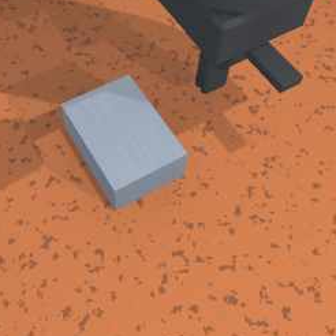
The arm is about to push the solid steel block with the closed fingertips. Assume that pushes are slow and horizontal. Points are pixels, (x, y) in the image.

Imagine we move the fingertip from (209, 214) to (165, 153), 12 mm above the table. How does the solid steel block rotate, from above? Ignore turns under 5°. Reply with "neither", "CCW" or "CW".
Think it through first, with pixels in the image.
In the image, it goes mostly up.
The center of mass is at (122, 139).
The push's line passes right of the center of mass.
Pushing up, right of the center of mass, turns it counterclockwise.
Answer: CCW
